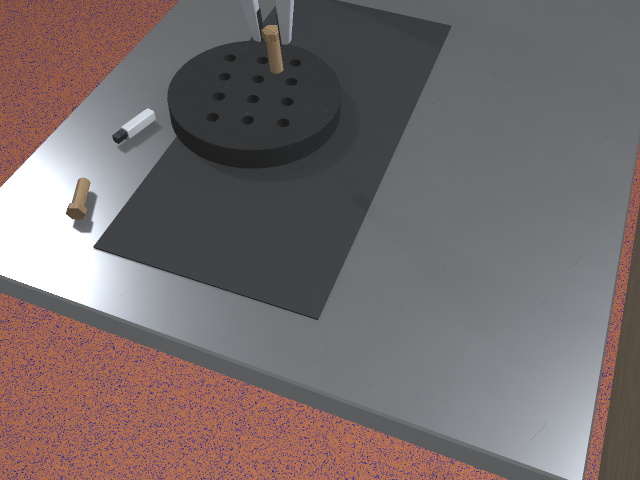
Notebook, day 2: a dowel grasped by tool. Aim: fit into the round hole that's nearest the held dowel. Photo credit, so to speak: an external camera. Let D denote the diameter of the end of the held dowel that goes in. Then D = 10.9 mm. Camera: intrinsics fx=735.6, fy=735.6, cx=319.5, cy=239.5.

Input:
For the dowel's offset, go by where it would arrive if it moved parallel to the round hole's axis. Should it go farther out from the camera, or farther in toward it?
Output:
Farther out from the camera, 6.6 mm.
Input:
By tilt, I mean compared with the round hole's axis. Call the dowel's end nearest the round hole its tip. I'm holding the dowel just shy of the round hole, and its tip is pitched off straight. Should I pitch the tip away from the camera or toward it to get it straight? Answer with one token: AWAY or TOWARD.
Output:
AWAY
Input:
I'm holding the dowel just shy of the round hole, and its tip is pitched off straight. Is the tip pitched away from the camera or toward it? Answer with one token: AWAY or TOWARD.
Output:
TOWARD
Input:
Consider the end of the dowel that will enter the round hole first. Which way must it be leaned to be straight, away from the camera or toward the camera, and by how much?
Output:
Away from the camera, 3°
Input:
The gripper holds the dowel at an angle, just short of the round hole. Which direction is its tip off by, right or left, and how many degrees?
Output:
Right, 6 degrees
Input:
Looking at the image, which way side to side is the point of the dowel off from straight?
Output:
Right
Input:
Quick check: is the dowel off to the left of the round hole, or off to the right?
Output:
It's off to the left.
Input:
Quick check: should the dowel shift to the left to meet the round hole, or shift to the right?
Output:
It should shift to the right.
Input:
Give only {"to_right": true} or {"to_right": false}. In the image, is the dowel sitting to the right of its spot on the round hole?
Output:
{"to_right": false}
